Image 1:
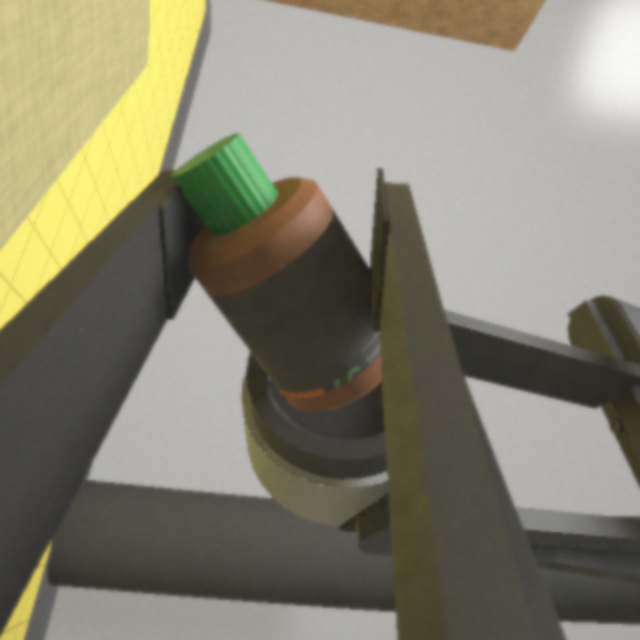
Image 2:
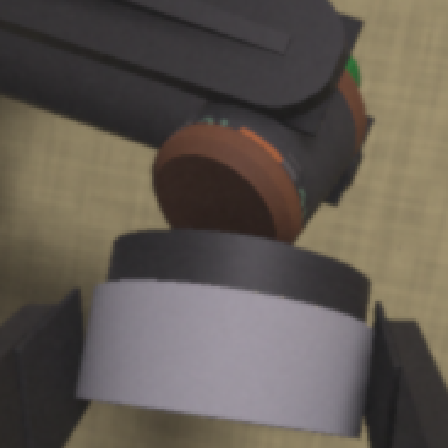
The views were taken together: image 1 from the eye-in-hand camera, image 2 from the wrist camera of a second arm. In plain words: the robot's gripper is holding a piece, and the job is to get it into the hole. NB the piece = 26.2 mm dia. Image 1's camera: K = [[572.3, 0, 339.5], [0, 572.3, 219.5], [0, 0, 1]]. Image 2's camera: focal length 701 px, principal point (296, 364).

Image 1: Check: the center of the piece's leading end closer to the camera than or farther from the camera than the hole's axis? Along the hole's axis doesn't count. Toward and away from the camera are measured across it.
closer

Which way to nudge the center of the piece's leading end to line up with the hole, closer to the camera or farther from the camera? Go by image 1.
farther

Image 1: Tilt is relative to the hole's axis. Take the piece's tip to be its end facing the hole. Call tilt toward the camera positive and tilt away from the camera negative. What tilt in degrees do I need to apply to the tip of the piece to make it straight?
-14.6°

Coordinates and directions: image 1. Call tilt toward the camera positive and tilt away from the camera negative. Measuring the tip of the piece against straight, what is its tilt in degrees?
+14.6°

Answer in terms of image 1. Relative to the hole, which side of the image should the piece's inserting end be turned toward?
Left

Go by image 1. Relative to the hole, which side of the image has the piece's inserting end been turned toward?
Right
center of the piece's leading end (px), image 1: (348, 364)
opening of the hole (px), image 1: (345, 365)
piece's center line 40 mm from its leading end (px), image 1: (231, 193)
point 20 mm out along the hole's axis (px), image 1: (349, 299)
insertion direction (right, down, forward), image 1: [-0.04, 0.78, 0.63]
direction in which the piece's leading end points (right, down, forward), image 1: [0.50, 0.80, 0.33]
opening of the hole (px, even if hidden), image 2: (243, 269)
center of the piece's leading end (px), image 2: (214, 215)
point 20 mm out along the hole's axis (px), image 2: (261, 150)
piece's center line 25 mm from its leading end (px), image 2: (281, 134)
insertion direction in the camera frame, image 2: [-0.14, 0.99, -0.10]
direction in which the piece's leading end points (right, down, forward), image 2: [-0.42, 0.71, -0.56]
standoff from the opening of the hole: 8 mm
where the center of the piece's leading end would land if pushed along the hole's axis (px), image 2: (206, 265)
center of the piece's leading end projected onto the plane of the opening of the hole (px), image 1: (346, 390)

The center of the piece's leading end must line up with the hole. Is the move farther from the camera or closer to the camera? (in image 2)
closer
